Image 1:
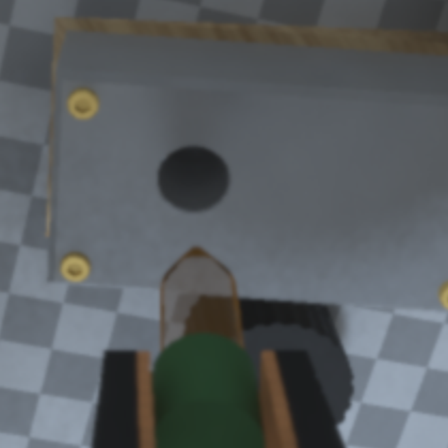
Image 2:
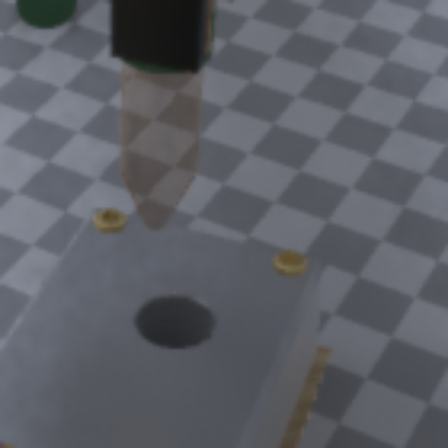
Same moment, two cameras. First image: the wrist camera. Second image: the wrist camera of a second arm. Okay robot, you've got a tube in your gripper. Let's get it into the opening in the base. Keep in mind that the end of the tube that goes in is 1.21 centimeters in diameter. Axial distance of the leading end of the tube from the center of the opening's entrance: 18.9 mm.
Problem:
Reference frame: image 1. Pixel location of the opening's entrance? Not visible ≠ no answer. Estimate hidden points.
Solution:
(193, 179)
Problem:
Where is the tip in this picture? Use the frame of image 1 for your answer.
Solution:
(196, 254)
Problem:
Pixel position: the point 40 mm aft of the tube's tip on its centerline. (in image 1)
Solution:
(205, 414)
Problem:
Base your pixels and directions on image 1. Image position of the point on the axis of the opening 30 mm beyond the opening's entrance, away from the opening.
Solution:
(197, 269)
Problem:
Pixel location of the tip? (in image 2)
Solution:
(155, 224)
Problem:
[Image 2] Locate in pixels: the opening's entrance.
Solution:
(175, 320)
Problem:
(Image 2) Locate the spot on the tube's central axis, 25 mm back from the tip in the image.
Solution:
(161, 92)
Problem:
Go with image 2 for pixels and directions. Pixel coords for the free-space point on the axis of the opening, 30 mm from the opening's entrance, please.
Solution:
(183, 171)
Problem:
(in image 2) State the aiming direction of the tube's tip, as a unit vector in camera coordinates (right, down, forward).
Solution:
[-0.06, 0.85, 0.53]
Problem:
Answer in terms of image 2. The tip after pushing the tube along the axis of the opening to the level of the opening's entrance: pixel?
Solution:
(151, 316)
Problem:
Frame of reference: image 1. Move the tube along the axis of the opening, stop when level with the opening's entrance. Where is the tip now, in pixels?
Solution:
(194, 199)
